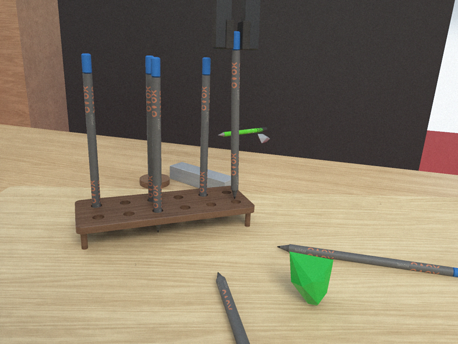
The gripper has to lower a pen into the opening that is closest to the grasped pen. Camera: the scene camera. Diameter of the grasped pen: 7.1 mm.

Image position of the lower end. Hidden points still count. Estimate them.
x=234, y=198

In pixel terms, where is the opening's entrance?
x=236, y=201

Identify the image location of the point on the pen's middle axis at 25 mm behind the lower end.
x=234, y=173

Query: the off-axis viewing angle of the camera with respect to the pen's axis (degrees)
67

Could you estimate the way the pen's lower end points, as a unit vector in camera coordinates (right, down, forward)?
[0.00, 0.94, 0.33]

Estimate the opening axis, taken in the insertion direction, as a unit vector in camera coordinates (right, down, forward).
[-0.05, 0.95, 0.32]

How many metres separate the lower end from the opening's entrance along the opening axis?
0.001 m

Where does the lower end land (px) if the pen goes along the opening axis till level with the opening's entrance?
x=234, y=199

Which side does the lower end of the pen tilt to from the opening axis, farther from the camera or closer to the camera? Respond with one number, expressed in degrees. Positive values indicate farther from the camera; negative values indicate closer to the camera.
1

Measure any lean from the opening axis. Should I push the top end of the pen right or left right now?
Right

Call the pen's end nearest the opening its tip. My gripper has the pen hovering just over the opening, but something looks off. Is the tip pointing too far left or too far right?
Too far right.

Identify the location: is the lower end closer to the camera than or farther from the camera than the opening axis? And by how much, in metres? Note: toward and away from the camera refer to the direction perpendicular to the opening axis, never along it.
Can't tell exactly from this view: somewhere between 0.001 m farther and 0.012 m farther. I'd look again from closer, or from another side.

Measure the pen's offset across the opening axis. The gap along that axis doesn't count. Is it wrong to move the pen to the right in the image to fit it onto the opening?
No

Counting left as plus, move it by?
-1 mm
